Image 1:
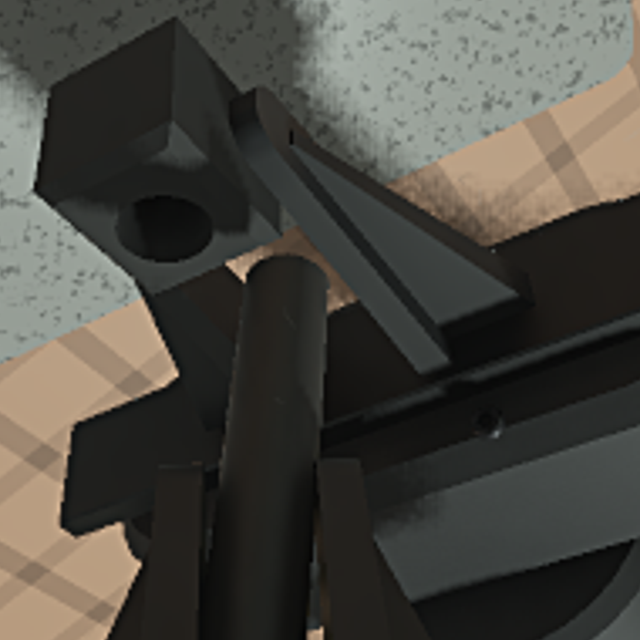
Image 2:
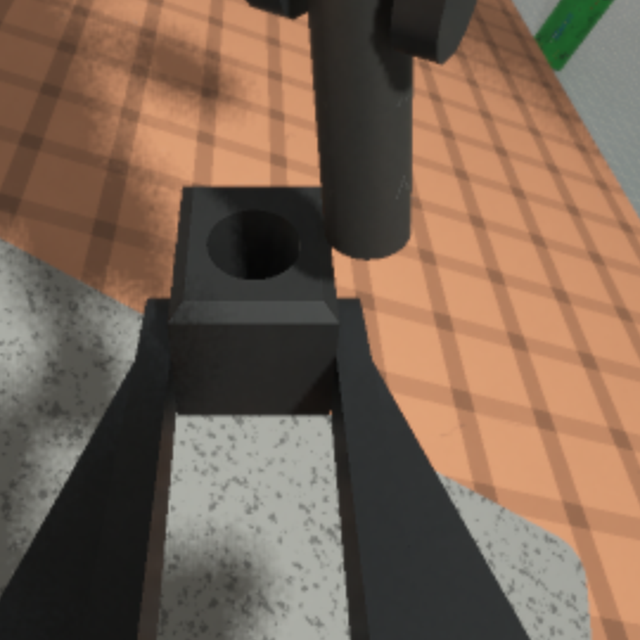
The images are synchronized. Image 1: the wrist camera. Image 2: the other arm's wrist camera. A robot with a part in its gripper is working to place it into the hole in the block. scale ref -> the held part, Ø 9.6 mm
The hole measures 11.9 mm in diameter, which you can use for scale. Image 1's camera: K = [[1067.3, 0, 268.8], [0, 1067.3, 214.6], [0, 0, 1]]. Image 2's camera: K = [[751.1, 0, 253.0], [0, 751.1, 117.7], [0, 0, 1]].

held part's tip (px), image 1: (288, 273)
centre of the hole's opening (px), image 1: (164, 230)
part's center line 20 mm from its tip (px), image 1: (273, 423)
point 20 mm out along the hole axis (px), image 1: (159, 366)
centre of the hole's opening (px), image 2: (253, 243)
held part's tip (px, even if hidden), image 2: (367, 237)
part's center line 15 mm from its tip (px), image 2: (364, 129)
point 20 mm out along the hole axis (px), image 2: (253, 118)
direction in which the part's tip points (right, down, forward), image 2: [0.11, 0.82, 0.56]
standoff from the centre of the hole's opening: 8.3 mm
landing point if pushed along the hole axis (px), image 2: (361, 285)
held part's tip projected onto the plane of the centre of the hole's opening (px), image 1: (284, 221)
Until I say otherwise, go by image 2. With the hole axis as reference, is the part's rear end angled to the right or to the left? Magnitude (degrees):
7° left
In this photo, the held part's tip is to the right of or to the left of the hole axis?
right
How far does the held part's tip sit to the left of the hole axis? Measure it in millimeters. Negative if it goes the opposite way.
-13.5
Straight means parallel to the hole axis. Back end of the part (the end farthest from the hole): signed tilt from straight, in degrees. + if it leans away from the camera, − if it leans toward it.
3°
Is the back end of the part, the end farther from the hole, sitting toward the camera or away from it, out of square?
Away from it
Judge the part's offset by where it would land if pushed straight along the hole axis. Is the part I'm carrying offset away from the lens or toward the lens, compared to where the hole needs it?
It's offset toward the lens.
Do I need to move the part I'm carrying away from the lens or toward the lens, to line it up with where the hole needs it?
I need to move it away from the lens.
